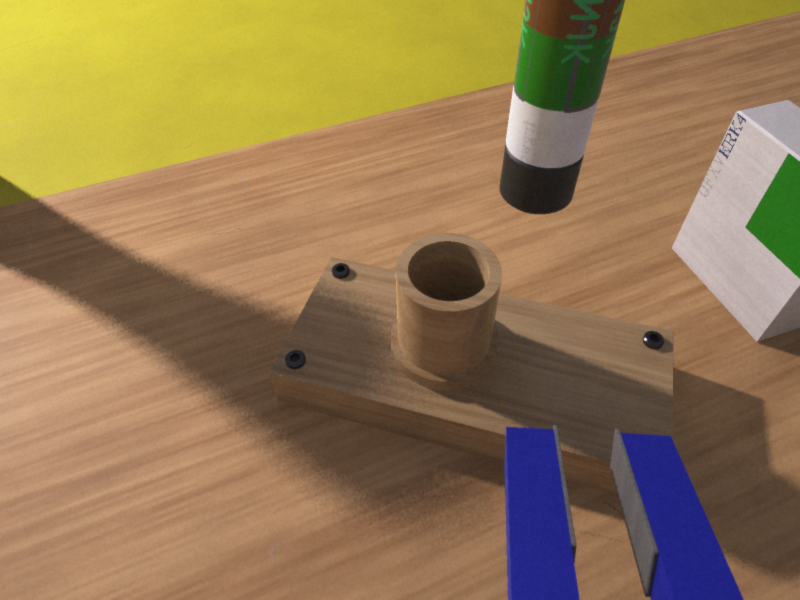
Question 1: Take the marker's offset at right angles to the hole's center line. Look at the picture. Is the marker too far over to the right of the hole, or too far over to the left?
right
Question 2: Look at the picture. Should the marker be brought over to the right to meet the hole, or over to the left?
left
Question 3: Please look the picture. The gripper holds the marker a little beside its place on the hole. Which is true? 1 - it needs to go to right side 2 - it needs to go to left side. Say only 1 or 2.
2
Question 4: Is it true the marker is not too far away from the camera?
No
